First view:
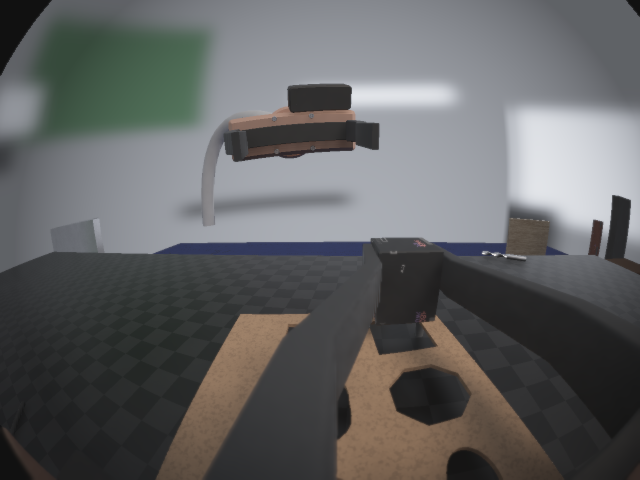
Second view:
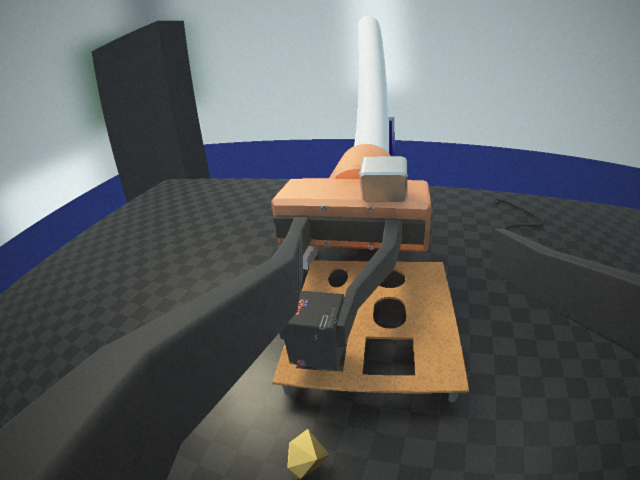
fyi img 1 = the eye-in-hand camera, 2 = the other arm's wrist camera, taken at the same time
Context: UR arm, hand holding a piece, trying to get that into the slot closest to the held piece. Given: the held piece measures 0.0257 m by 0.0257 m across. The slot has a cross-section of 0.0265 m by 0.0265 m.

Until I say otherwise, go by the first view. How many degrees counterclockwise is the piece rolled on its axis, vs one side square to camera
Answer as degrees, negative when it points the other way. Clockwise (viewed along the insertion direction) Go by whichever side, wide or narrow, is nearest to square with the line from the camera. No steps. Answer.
15.5

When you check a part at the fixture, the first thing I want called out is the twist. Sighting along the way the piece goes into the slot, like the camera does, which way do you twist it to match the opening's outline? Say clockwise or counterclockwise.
counterclockwise

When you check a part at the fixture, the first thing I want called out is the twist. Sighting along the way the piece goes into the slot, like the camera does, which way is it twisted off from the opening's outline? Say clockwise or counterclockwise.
clockwise

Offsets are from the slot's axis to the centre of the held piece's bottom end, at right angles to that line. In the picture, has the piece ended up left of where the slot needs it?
Yes

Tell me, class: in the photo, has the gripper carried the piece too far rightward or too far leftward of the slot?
It has carried it too far leftward.

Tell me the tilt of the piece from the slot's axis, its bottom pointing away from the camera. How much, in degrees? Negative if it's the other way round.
0.0

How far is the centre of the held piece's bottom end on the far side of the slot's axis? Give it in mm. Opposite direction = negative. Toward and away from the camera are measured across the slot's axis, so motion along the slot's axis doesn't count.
6.0

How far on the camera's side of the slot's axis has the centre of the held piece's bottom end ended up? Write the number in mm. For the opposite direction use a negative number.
-6.0
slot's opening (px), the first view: (400, 333)
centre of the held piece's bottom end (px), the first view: (399, 309)
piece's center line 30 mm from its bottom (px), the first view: (403, 247)
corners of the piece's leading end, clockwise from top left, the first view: (370, 299), (416, 297), (432, 321), (377, 325)
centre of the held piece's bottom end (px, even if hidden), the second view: (319, 350)
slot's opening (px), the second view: (322, 352)
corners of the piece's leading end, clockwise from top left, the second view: (303, 331), (345, 336), (336, 370), (291, 363)
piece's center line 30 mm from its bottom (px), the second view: (313, 310)
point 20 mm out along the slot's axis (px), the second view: (319, 328)
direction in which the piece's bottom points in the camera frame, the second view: [0.09, 0.86, 0.50]
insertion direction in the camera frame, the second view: [0.09, 0.86, 0.50]
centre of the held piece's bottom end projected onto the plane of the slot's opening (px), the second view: (320, 360)
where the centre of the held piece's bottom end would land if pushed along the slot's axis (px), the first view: (397, 326)

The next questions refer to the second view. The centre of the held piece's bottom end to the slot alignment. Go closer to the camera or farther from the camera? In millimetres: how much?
farther, 5.9 mm

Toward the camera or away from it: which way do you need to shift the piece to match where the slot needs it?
Away
